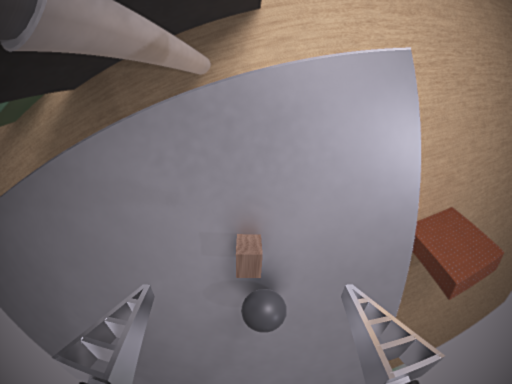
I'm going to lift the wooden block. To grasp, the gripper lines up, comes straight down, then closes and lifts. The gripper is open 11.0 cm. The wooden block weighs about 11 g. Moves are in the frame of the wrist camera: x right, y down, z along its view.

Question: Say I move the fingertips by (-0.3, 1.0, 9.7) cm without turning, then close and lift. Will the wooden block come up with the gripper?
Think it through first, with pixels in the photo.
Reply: Open fingertips: (191, 260) and (304, 260)
Their height above the table: 1.3 cm
Way in: clear.
The fingers overlap it by 1.7 cm from their tips.
Width at the pads: 2.2 cm
Once gripped, the pads press on it head-on.
Weight: about 11 g
Center of mass: (248, 256), 1.1 cm horizontally from the middle of where it's gripped
The pads can hold that.
Answer: Yes.
